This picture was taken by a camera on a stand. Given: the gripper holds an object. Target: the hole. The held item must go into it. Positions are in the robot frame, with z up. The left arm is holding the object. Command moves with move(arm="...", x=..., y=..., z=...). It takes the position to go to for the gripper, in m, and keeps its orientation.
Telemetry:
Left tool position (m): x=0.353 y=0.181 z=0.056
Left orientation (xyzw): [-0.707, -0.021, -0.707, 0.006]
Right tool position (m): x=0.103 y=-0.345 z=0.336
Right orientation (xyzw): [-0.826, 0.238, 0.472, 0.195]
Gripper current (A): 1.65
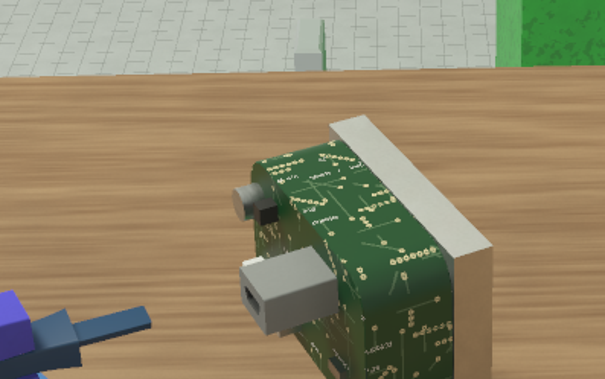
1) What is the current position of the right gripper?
x=0.103 y=-0.345 z=0.336

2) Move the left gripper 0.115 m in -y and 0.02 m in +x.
move(arm="left", x=0.373, y=0.066, z=0.056)
